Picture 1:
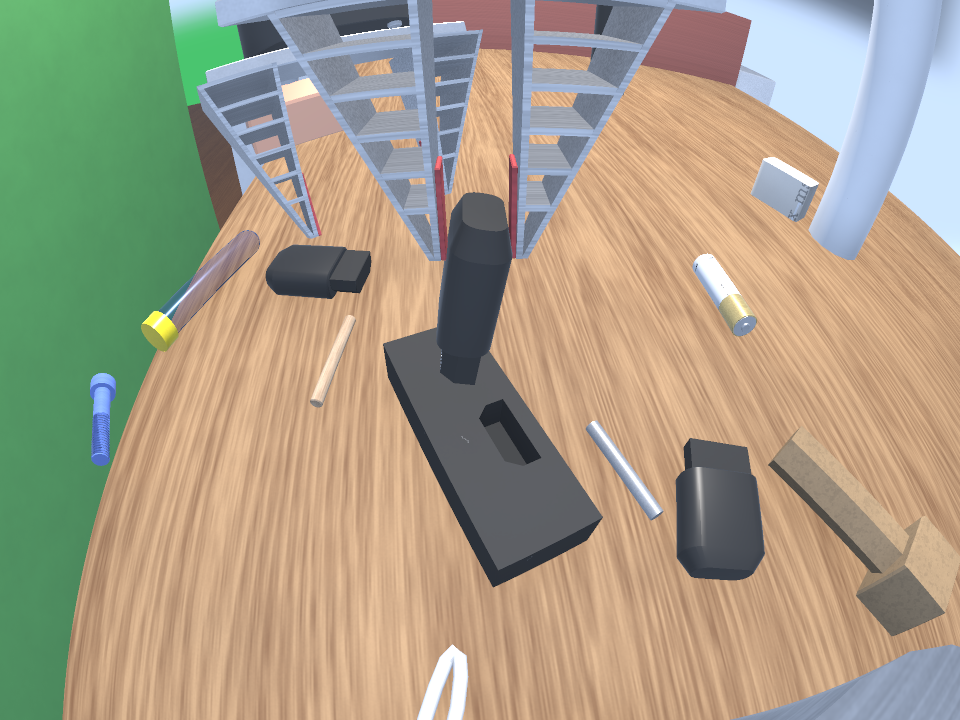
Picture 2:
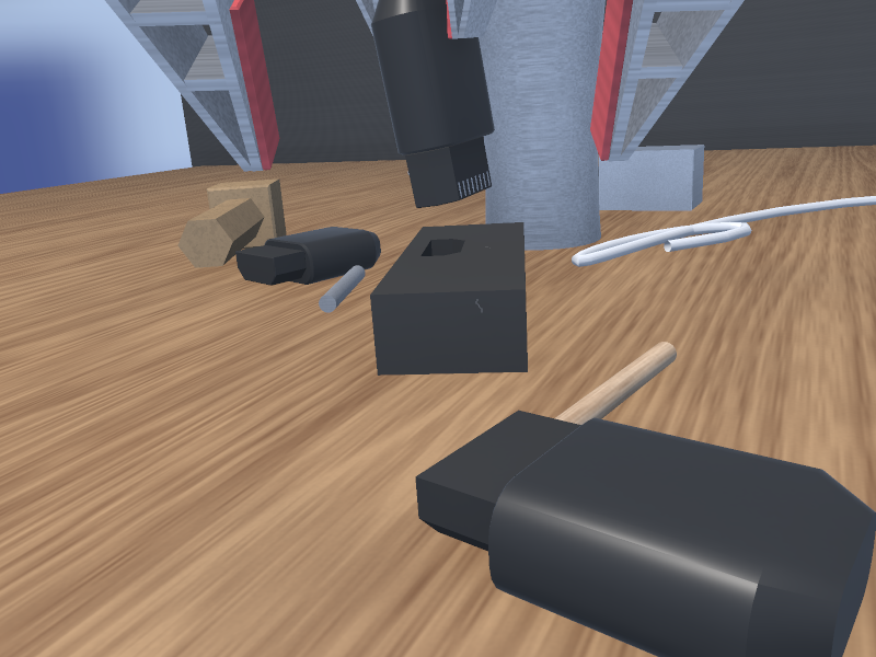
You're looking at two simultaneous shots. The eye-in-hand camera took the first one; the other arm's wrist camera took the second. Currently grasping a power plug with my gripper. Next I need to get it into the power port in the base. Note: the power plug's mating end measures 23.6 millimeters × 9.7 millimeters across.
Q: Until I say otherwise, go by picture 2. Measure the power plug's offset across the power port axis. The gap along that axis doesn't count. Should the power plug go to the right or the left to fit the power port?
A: It should go to the left.
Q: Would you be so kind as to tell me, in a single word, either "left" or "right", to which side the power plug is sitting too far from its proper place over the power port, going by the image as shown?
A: right
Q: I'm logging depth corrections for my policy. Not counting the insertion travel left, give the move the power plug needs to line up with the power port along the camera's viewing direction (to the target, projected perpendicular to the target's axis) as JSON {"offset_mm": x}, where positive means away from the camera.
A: {"offset_mm": 22}
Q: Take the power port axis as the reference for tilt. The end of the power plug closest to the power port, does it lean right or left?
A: It leans right.
